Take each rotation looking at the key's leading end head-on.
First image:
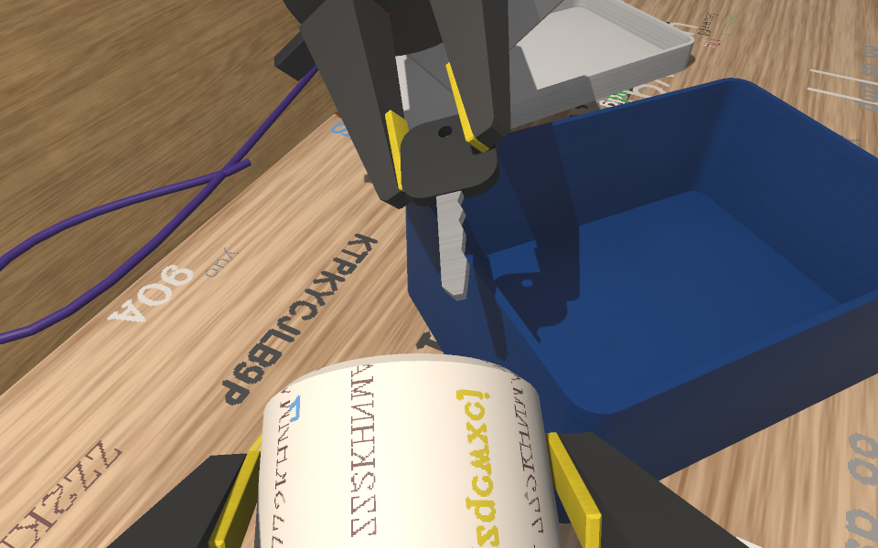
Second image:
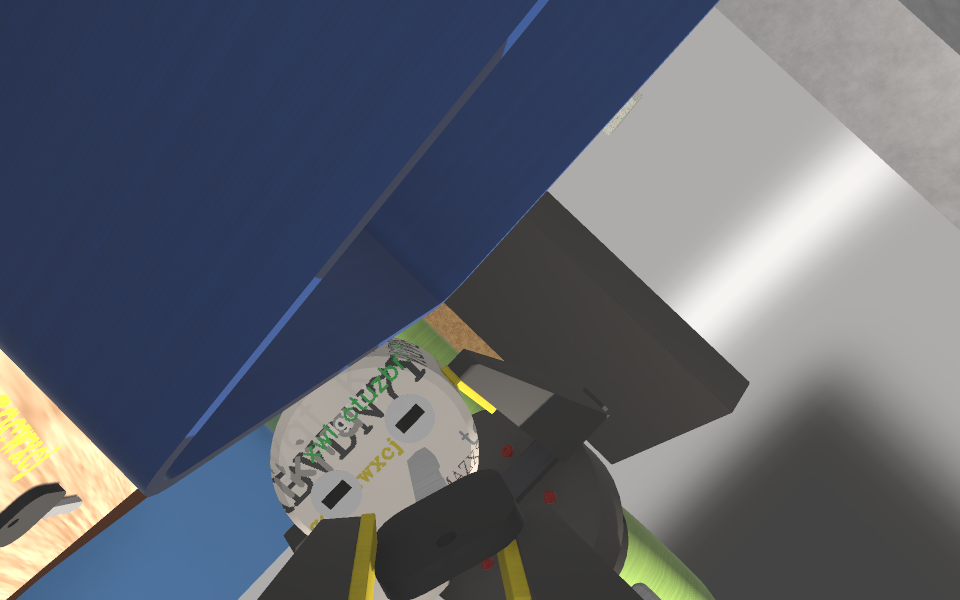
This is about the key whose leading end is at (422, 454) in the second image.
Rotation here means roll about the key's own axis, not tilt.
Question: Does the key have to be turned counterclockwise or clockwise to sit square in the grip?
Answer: counterclockwise
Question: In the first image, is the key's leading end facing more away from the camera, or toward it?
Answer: toward
